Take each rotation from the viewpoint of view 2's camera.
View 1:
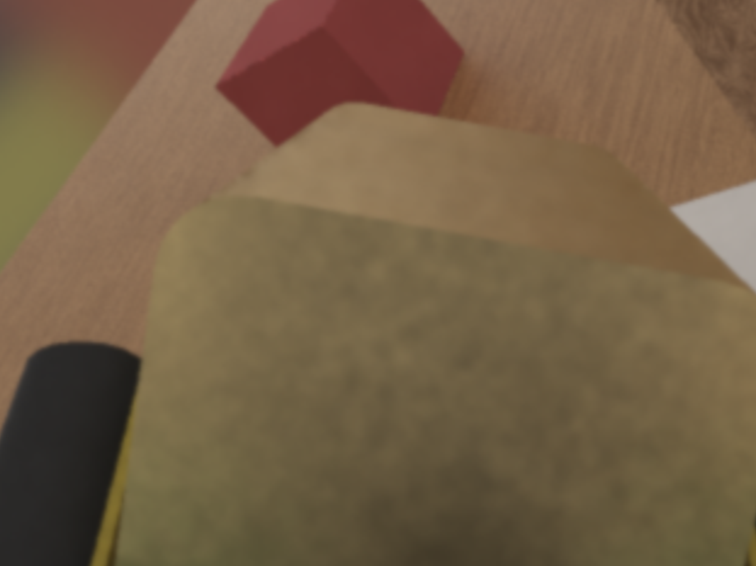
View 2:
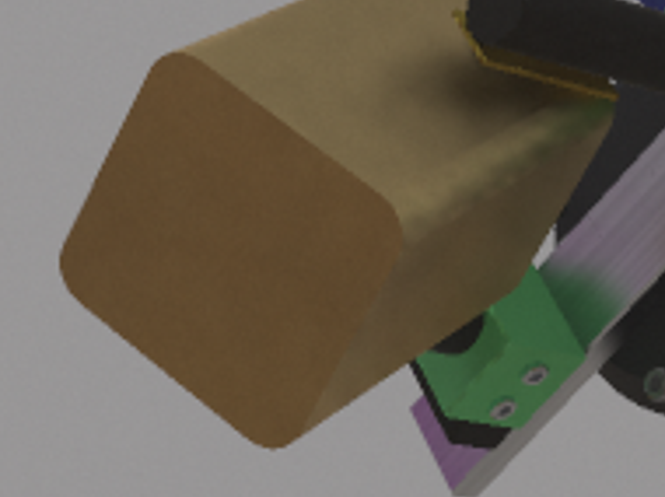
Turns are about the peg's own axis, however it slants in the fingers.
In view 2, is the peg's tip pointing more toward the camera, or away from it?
Toward
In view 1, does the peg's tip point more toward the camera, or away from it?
Away
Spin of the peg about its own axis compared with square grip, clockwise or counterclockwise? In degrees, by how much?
10° counterclockwise
